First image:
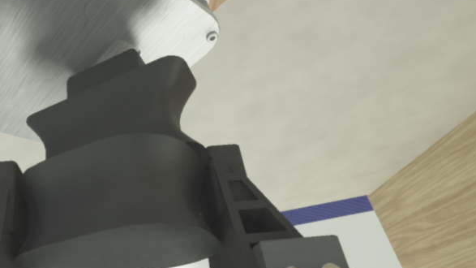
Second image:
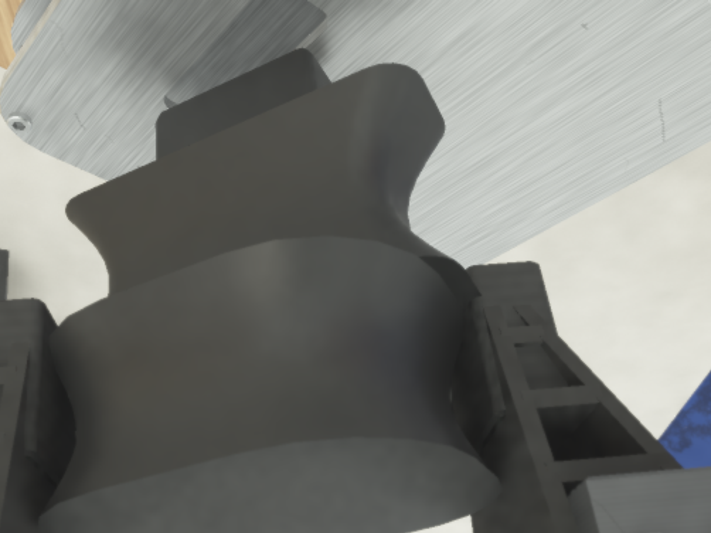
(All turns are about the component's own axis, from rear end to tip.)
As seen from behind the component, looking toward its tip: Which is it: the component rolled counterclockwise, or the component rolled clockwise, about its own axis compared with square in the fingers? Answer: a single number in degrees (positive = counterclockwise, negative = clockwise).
27
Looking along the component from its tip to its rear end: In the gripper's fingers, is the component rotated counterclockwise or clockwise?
Clockwise
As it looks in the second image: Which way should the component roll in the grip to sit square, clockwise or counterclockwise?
Clockwise
